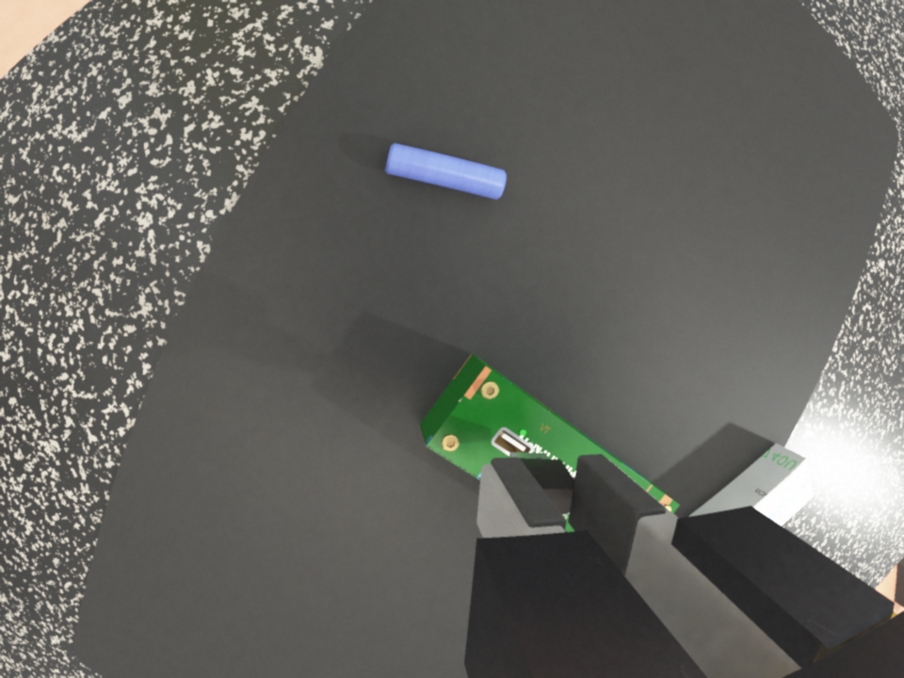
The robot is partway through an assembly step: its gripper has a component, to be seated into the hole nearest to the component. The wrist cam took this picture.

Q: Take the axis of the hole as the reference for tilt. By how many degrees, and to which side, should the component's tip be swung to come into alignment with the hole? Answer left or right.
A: 7 degrees, left
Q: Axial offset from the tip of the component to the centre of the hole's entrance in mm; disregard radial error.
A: 8.5 mm
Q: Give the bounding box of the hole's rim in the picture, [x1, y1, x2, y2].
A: [493, 429, 531, 460]
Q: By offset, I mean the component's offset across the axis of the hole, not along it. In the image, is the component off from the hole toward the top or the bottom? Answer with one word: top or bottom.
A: bottom
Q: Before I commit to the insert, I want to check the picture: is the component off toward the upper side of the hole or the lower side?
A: It's off toward the lower side in the picture.
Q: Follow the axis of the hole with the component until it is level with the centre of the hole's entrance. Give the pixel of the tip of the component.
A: (519, 449)
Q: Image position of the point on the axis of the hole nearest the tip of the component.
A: (520, 454)
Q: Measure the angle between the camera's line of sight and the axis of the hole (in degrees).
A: 26°
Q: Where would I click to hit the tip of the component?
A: (527, 459)
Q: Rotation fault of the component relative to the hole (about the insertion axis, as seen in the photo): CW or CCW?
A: CCW
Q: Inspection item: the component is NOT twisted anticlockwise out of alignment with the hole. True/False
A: False
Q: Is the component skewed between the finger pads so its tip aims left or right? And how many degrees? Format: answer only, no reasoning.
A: right, 7°
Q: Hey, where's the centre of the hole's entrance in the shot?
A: (512, 445)
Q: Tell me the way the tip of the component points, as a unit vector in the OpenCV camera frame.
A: [-0.03, -0.13, 0.99]
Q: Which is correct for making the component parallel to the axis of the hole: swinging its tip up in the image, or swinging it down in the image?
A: up
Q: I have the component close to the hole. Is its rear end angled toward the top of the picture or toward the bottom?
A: Top
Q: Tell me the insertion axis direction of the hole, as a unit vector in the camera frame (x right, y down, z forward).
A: [-0.16, -0.15, 0.98]
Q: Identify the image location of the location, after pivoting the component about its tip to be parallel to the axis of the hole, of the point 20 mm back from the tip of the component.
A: (547, 485)
